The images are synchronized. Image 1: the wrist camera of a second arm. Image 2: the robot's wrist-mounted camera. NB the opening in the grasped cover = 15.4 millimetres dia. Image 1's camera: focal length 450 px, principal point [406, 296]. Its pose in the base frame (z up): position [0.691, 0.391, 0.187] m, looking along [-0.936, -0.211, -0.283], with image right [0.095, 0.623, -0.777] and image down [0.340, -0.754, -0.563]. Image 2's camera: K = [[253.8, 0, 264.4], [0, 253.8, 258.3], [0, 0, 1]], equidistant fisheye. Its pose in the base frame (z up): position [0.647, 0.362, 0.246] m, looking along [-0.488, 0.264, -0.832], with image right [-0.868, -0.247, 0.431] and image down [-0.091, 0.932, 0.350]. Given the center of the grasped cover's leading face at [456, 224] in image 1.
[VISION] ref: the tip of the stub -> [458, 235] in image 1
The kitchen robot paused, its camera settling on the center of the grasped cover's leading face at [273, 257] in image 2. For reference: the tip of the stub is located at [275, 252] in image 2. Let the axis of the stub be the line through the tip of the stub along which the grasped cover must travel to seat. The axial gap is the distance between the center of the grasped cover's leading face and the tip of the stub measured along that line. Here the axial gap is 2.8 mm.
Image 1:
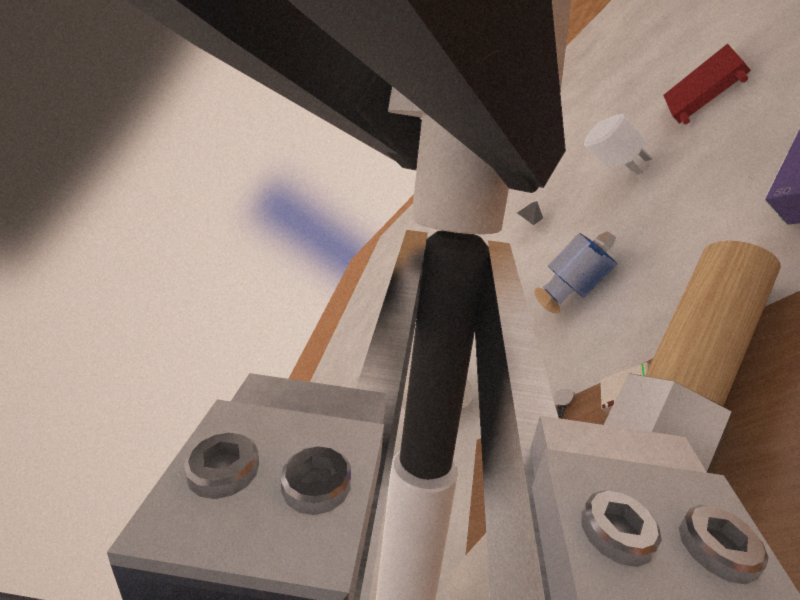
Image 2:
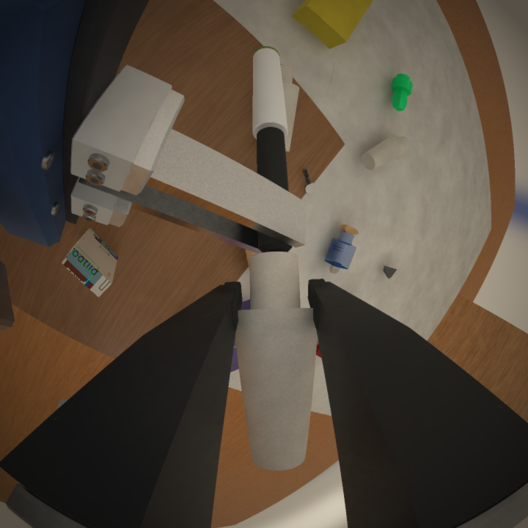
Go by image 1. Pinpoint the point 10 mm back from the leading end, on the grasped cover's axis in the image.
[462, 179]

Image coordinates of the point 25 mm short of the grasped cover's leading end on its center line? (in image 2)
[275, 316]

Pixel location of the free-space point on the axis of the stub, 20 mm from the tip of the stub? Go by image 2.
[276, 298]

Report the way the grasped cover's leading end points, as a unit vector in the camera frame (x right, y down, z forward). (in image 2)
[-0.02, -0.97, 0.23]

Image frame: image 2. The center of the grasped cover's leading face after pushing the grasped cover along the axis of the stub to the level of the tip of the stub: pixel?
[273, 251]

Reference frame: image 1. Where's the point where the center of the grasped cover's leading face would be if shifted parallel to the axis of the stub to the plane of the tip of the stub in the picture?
[454, 236]

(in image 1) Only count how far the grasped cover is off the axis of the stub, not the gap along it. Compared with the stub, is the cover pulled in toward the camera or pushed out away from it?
Pulled in

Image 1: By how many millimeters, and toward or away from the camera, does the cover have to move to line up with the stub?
2.1 mm away from the camera.

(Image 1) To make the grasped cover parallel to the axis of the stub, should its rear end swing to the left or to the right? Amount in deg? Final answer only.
0°

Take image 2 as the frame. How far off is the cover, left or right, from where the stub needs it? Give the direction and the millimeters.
0.8 mm left

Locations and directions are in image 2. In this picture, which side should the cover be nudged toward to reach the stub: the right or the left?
It should be nudged toward the right.
